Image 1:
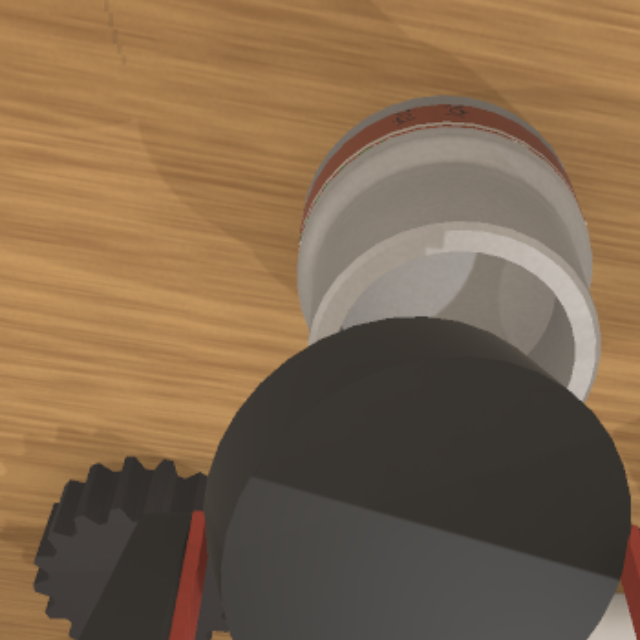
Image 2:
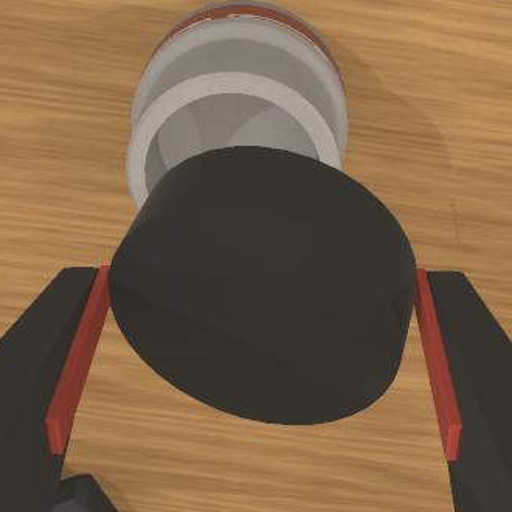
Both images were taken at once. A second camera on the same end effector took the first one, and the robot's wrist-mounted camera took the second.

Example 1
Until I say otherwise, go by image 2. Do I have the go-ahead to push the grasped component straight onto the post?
No. Tilt the grasped component's tail end 13 degrees to the right and 14 degrees nearer to the camera, pivoting on its leading end. Shift the grasped component 8.0 mm to the left and 0.9 mm further from the camera. Then slide it straight on.
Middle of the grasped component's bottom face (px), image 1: [397, 506]
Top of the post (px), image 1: [454, 363]
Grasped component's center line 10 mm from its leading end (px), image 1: [425, 548]
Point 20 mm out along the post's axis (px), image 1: [465, 454]
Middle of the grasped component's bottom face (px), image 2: [275, 262]
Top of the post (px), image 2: [232, 177]
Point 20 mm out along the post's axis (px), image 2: [225, 231]
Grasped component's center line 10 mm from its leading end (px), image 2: [256, 310]
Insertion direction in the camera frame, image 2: [0.03, -0.50, 0.86]
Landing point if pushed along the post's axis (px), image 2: [278, 177]
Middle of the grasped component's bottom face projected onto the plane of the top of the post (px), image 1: [391, 362]

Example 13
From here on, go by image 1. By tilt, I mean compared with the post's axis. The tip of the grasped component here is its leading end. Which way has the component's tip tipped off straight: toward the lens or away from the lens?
Away from the lens, by 11°.

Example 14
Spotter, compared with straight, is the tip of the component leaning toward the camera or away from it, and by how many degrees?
Away from the camera, 11°
